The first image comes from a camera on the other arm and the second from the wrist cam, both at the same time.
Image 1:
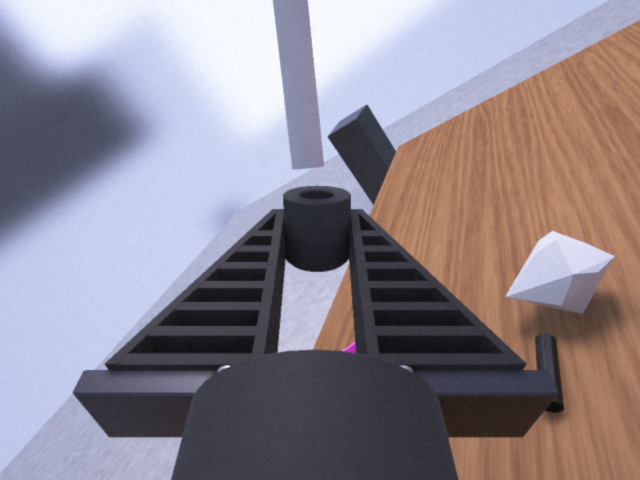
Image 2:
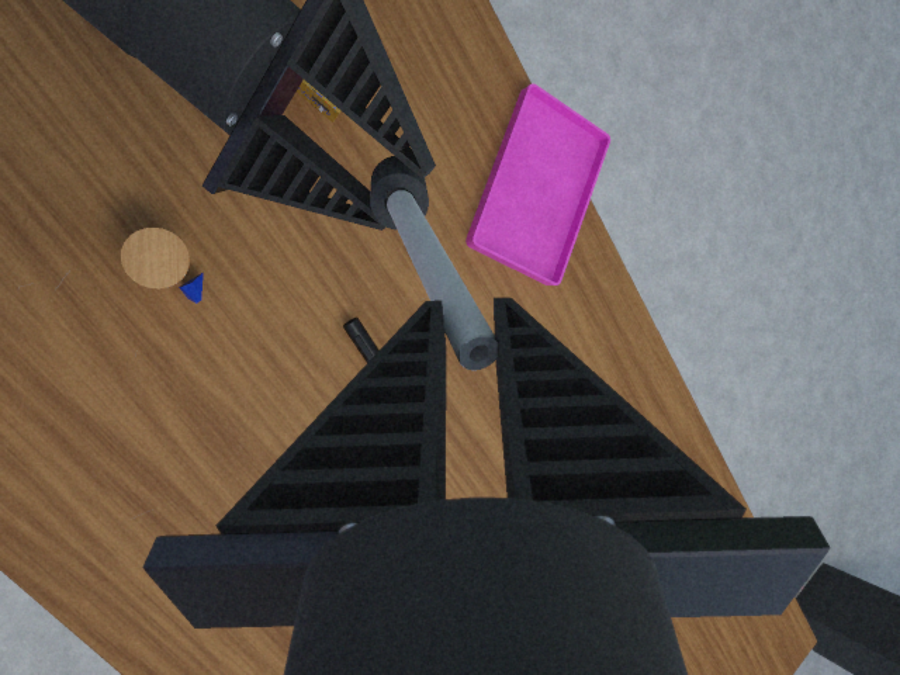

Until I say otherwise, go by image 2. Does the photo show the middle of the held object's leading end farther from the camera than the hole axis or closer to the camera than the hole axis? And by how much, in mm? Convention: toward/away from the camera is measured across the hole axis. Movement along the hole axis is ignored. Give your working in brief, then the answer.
Image 2: tip at [400, 204], hole at [399, 203]
Image 1: tip at [308, 167], hole at [316, 193]
Let g be the gap along the axis, d the offset away from image 2's camera, and s the offset to the right in image 2
s ≈ 0.5 mm
In image 2 it looks 0.4 mm out along the axis: 0.36 g + 0.93 d = 0.4
In image 1 it looks 8.4 mm out along the axis: 0.96 g + 0.16 d + 0.21 s = 8.4
Solving: g = 9.2 mm, d = -3.1 mm
Answer: 3.1 mm closer

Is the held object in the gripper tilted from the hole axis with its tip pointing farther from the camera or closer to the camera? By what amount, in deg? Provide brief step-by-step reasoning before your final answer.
Tip at [400, 204]
50 mm back along its center line: [433, 266]
If it were straight, that would be at [404, 266]
The difference has a component of 2.5 px farther from the camera
At about 2.99 px/mm, that's 2.5 / 2.99 = 0.8 mm
Its tail end leans asin(0.8 / 50) = 1° that way, so its tip points closer to the camera
Answer: 1 degree closer

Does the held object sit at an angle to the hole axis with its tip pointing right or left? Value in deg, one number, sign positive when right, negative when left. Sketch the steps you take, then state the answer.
Tip at [400, 204]
50 mm back along its center line: [433, 266]
If it were straight, that would be at [404, 266]
The difference has a component of 28.9 px right
At about 3.35 px/mm, that's 28.9 / 3.35 = 8.6 mm
Its tail end leans asin(8.6 / 50) = 10° that way, so its tip points left
Answer: -10

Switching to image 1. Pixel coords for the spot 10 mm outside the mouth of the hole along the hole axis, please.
[316, 164]

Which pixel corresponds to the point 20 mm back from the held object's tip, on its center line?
[301, 103]

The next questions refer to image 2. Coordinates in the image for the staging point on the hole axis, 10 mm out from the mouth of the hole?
[400, 212]

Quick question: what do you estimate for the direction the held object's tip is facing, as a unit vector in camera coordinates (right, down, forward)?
[-0.27, -0.57, 0.78]

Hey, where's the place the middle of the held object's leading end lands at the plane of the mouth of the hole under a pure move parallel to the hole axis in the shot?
[400, 195]

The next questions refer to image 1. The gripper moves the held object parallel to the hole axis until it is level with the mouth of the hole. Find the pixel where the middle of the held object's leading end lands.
[308, 195]

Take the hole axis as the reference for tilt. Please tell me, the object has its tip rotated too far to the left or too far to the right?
Too far to the right.
